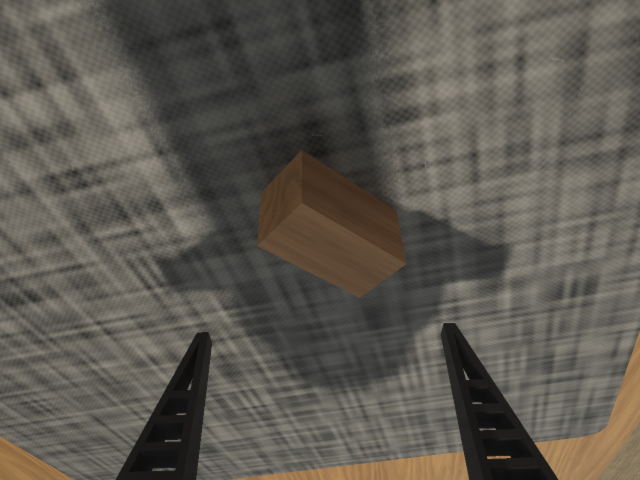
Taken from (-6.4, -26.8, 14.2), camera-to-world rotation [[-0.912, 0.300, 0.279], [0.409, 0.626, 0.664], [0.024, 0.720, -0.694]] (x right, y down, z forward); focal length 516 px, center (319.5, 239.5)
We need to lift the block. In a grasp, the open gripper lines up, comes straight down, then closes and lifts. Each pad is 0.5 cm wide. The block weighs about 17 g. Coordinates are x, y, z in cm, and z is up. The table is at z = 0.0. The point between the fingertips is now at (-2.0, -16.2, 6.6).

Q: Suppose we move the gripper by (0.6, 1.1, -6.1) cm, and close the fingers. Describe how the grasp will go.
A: It's held firmly, and lifts cleanly.

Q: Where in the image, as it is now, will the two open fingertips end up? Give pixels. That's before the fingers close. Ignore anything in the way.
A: (232, 214) and (401, 207)
